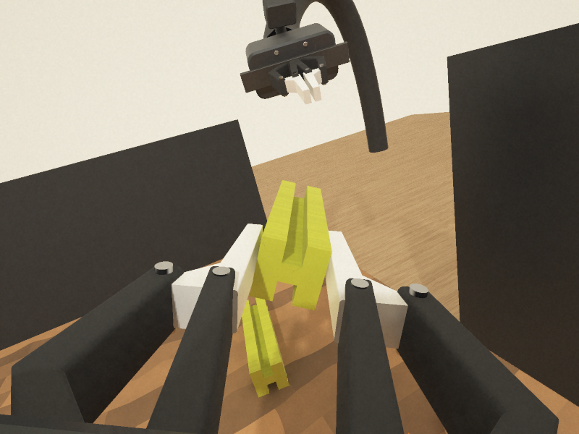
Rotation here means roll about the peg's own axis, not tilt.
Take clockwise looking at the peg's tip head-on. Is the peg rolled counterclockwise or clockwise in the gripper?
Counterclockwise
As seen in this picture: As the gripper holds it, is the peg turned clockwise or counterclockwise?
Clockwise
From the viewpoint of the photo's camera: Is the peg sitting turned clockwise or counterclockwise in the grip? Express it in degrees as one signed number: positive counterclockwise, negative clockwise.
-8
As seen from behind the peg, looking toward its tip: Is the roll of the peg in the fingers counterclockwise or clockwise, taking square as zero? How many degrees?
Clockwise, 8°
